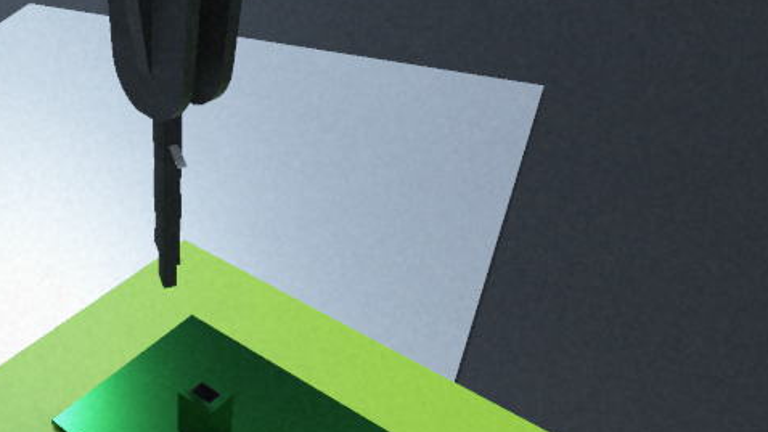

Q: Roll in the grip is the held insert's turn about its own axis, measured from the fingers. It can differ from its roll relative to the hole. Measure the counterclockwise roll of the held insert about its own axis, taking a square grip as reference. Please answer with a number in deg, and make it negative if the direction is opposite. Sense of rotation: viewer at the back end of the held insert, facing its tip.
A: -25
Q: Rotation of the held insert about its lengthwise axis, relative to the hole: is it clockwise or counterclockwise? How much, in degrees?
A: clockwise, 33 degrees
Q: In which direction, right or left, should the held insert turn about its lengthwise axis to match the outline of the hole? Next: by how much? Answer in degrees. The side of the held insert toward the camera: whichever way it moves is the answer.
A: right, 33 degrees
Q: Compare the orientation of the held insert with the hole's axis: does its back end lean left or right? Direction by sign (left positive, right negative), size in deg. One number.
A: -1
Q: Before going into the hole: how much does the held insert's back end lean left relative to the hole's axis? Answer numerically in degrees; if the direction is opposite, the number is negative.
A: -1
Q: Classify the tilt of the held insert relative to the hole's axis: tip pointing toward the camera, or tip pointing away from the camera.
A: away
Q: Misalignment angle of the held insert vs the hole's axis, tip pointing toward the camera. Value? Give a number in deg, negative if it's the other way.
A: -6
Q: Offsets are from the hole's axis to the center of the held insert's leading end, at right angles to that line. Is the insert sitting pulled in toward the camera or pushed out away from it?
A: Pushed out away from the camera, 16 mm.
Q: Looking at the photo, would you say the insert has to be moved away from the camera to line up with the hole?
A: No
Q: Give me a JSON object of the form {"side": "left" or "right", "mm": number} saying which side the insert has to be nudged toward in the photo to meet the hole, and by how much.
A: {"side": "right", "mm": 9}
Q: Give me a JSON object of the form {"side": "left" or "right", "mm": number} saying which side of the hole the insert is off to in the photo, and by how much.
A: {"side": "left", "mm": 9}
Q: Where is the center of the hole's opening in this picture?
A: (205, 392)
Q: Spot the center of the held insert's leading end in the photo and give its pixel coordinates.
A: (167, 280)
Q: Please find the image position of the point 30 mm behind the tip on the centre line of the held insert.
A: (167, 168)
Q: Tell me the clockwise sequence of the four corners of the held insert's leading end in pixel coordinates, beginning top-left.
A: (158, 274), (170, 271), (176, 286), (163, 289)
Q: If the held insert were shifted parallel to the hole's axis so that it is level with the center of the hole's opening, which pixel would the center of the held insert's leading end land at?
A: (168, 342)
